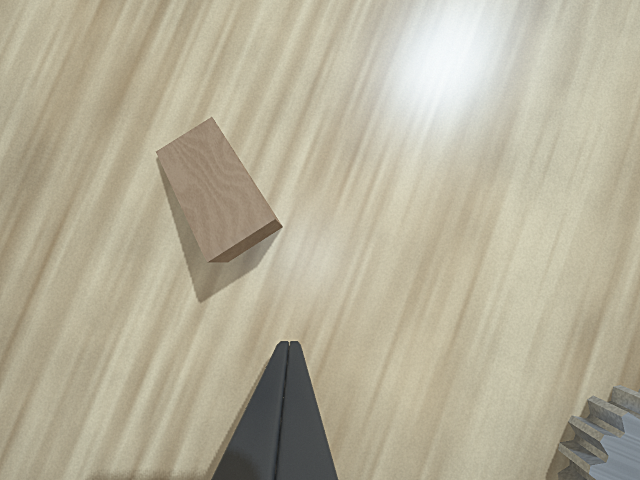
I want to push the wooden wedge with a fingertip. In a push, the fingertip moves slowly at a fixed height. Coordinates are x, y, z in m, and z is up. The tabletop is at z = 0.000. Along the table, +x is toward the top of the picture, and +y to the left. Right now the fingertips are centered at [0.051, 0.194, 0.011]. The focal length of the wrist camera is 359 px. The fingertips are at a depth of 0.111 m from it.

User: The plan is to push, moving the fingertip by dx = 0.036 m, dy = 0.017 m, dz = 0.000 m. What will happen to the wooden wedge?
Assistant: It slides along with almost no turn.
